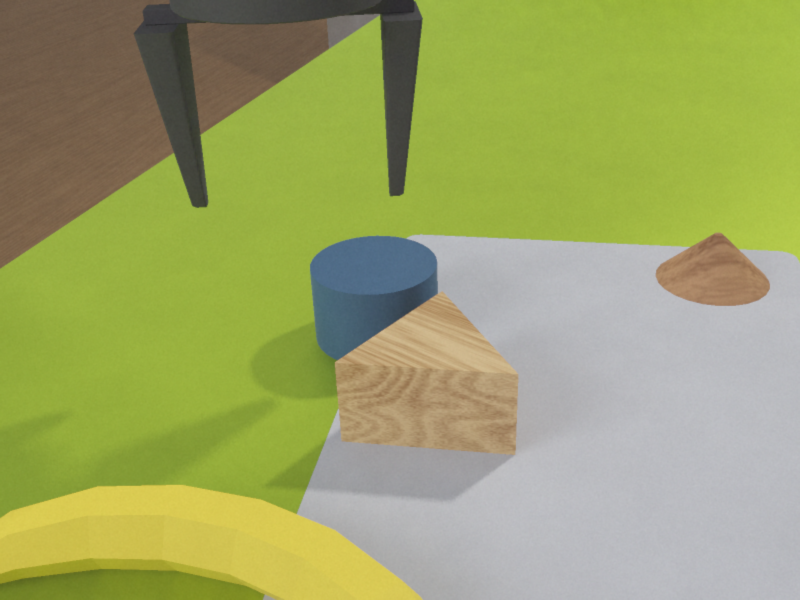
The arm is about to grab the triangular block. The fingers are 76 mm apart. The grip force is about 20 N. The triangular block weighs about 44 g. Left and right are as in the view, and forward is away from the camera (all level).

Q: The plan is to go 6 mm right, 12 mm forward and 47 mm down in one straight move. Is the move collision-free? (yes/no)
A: no
